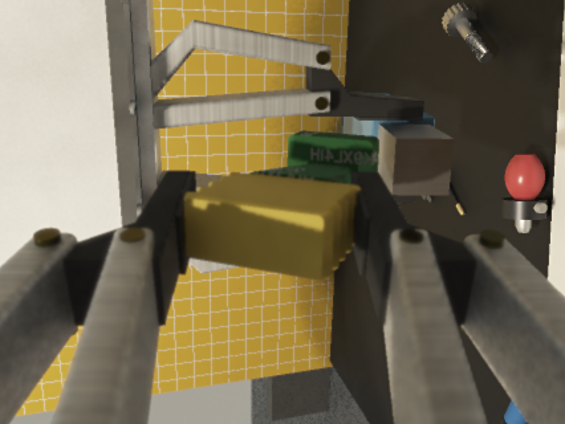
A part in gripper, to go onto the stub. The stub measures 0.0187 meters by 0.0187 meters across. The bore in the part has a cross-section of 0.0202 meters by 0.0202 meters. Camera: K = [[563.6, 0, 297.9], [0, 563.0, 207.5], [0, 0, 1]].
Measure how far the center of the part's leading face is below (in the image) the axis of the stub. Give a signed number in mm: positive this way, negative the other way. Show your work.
Leading end at x=336, y=174, stub at x=422, y=167
Gap along the axis ≈ 12.6 mm
Pushed straight on, it lands at x=332, y=165
Its miss has a component of 2.6 px up in the image
Scale that way ≈ 3.04 px/mm
Offset = 2.6 / 3.04 = 0.9 mm
Final answer: -0.9
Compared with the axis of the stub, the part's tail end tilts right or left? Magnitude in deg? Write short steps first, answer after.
Leading end at x=336, y=174
50 mm back along its center line: x=270, y=223
If it were straight, that would be at x=360, y=229
The difference has a component of 89.5 px left
At about 4.6 px/mm, that's 89.5 / 4.6 = 19.5 mm
Its tail end leans asin(19.5 / 50) = 23° that way, so its leading end points right
Final answer: left, 23°
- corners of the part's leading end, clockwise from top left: x=298, y=130, x=380, y=136, x=375, y=219, x=296, y=209
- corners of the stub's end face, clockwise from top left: x=396, y=138, x=454, y=138, x=448, y=195, x=392, y=195
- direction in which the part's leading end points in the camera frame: [0.35, -0.27, 0.90]
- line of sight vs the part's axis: 21°
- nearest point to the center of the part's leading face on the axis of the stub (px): x=433, y=176
